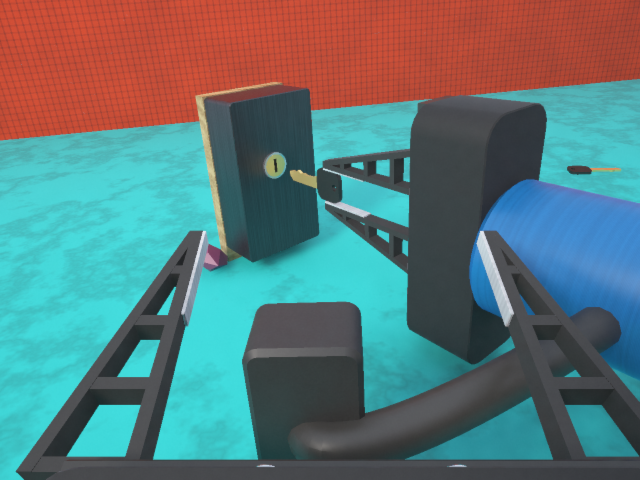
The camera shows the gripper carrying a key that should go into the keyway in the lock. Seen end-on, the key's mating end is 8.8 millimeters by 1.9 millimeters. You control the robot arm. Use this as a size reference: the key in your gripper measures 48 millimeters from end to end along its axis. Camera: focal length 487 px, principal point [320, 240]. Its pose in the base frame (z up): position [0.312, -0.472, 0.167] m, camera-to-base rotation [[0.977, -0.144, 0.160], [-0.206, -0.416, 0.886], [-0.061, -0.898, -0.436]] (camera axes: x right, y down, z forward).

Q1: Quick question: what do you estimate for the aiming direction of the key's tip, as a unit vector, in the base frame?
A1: [-0.47, 0.88, 0.00]
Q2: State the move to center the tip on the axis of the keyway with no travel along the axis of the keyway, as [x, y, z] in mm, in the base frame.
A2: [-5.6, -2.9, 4.6]
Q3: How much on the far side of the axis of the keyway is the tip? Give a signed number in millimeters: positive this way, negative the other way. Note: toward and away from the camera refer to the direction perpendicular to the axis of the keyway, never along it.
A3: 7.7
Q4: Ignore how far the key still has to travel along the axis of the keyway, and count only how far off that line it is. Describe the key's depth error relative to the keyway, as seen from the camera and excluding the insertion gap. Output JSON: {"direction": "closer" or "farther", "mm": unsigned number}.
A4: {"direction": "farther", "mm": 7.7}
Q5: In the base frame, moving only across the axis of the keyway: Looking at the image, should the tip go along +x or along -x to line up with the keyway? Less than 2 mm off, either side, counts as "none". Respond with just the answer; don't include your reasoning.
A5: -x
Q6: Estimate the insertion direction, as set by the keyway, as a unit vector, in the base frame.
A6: [-0.47, 0.88, 0.00]
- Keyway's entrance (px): [275, 165]
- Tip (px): [291, 172]
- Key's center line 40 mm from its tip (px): [331, 186]
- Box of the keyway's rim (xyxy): [273, 158, 277, 172]
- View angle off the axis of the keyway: 37 degrees
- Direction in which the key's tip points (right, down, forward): [-0.64, -0.30, 0.71]
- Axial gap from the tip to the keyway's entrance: 8.1 mm
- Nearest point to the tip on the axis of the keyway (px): [282, 168]
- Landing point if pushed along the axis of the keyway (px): [284, 170]
